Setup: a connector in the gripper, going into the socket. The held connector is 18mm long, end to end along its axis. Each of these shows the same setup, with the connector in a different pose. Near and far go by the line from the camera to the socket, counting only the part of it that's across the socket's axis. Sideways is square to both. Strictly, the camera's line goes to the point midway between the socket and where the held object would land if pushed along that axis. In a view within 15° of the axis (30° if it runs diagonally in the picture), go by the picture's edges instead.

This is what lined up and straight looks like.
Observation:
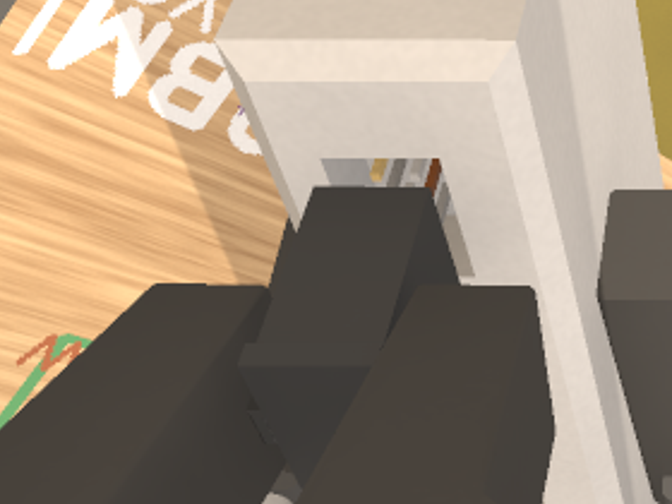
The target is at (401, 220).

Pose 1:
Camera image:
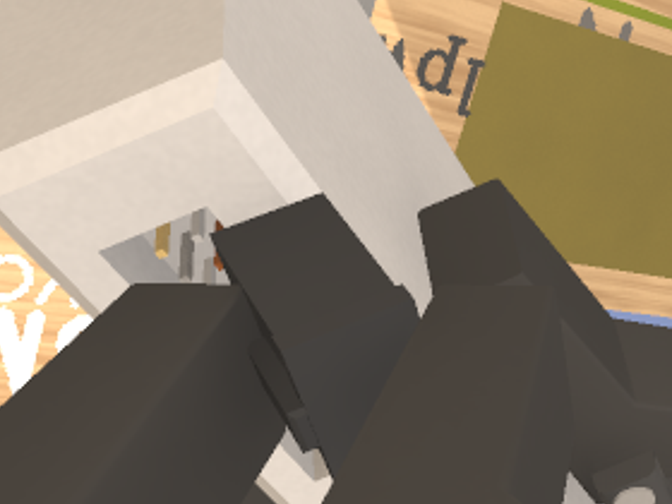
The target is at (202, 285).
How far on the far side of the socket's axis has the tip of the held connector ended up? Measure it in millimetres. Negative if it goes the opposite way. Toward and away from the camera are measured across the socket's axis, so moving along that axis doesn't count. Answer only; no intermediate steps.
-4
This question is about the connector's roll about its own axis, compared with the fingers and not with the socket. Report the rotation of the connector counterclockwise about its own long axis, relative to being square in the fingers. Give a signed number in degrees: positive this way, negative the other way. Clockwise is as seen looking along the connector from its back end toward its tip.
3
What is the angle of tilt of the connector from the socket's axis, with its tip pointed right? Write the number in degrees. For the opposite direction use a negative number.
-16
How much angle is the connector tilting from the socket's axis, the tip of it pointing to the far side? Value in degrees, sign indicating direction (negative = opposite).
11

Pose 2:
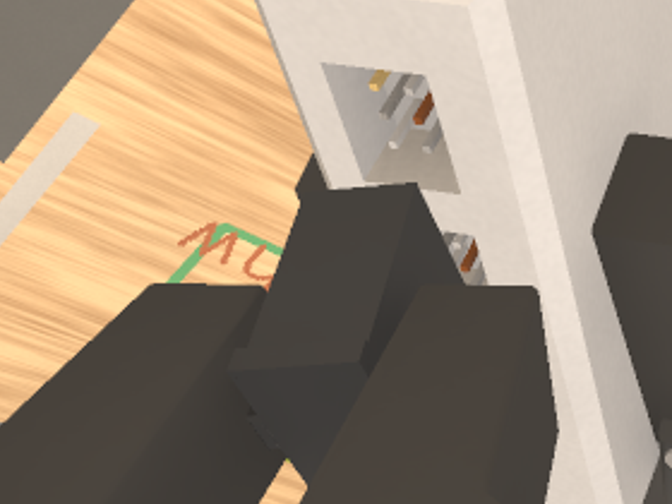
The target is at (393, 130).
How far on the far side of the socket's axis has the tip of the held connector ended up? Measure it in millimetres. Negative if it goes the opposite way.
-3
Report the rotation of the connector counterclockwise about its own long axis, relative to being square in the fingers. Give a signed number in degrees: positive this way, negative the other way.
7
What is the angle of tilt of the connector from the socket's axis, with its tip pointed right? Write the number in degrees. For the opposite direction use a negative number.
-9
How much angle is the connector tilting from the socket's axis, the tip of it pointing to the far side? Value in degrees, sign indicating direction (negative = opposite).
6

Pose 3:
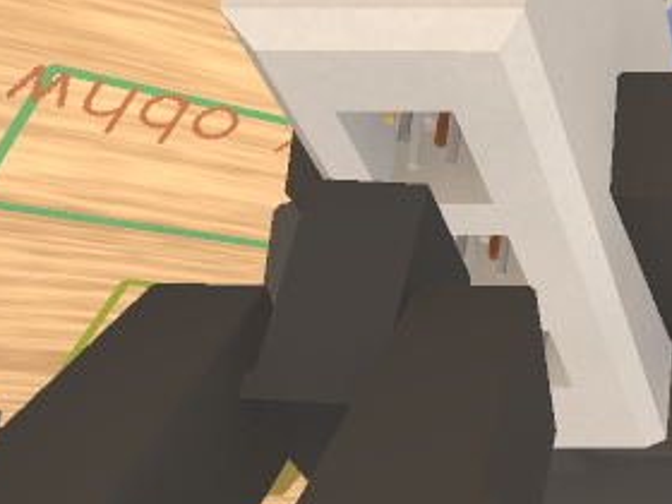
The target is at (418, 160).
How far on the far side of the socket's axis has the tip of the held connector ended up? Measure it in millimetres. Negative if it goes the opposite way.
-2
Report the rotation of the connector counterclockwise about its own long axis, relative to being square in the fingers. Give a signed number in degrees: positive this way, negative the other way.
0
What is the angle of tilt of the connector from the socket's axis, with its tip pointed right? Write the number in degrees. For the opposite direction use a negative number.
4
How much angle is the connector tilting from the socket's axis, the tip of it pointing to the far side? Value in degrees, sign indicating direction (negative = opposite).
1

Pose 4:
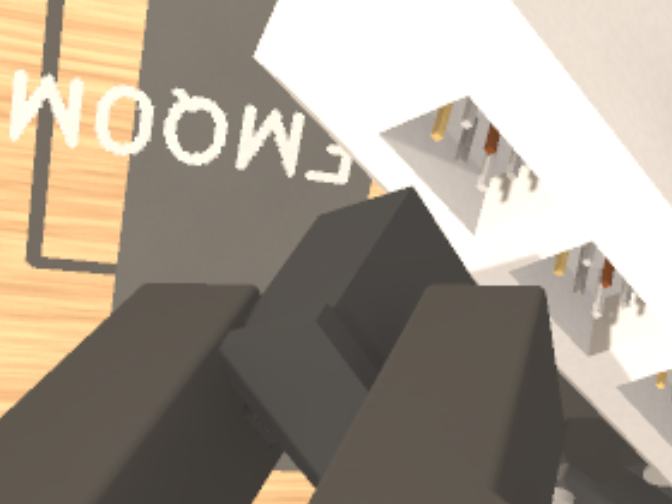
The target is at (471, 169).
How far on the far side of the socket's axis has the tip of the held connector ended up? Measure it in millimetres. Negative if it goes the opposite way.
1
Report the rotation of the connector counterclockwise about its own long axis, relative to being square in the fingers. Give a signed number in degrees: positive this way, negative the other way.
21
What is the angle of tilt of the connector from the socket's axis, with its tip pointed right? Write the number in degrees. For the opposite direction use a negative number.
9
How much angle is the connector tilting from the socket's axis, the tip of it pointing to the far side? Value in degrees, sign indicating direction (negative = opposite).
8

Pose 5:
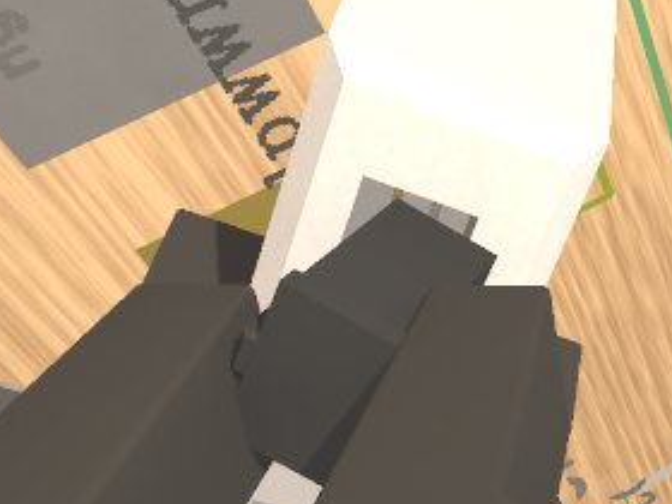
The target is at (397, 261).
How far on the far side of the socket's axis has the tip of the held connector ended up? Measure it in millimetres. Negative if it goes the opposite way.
1
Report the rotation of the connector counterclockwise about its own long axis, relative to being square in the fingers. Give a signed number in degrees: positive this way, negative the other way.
-30
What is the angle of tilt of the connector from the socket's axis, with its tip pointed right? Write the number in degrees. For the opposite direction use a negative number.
17
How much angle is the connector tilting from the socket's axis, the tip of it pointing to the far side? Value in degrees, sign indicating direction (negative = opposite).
3
